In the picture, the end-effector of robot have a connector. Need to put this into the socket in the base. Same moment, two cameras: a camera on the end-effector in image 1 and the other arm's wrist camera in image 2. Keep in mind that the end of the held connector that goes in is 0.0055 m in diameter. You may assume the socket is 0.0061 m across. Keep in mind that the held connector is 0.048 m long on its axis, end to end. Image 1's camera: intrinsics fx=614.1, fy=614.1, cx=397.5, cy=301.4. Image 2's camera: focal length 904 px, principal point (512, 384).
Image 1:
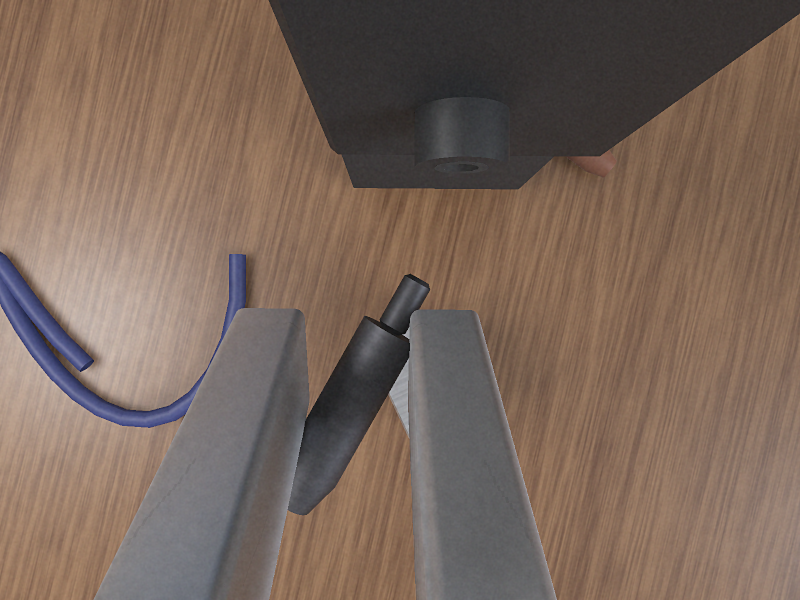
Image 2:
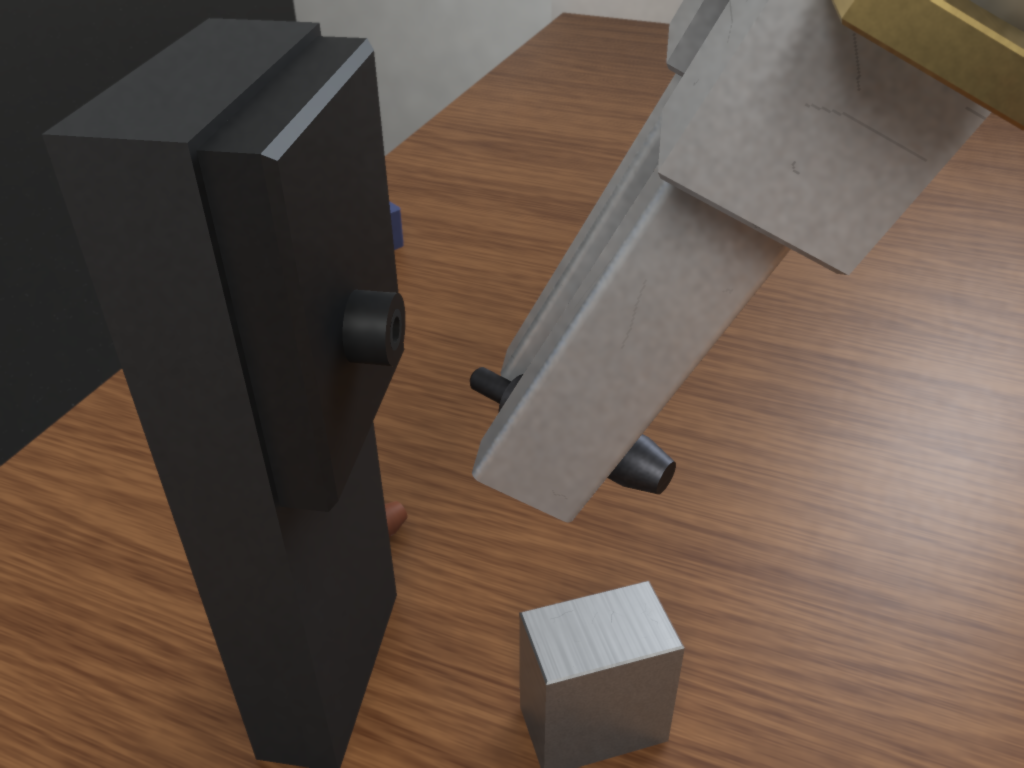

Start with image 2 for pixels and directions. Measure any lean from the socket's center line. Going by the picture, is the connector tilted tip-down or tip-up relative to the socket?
tip-up
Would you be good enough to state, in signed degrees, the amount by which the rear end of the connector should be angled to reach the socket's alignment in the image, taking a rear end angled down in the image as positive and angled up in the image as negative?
-19°
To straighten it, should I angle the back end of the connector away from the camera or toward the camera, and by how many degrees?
Away from the camera, 22 degrees
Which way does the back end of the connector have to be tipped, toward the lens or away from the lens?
Away from the lens
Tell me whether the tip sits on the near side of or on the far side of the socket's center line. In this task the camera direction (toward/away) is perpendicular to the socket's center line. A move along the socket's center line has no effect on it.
Near side
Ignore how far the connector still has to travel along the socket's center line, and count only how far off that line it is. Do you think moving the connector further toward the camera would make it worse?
Yes
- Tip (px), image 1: (419, 278)
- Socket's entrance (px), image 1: (461, 167)
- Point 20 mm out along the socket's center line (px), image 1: (460, 281)
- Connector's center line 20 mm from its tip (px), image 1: (366, 372)
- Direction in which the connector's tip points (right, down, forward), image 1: [0.49, -0.87, -0.04]
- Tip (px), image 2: (475, 376)
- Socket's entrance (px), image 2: (395, 329)
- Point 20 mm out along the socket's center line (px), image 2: (483, 337)
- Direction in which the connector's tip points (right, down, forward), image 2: [-0.79, -0.41, 0.46]
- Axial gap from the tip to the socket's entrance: 19.3 mm
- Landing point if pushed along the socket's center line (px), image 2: (390, 368)
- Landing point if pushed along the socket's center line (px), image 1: (420, 174)
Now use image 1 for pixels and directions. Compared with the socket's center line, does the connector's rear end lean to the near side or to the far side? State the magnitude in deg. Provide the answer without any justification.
1° to the far side
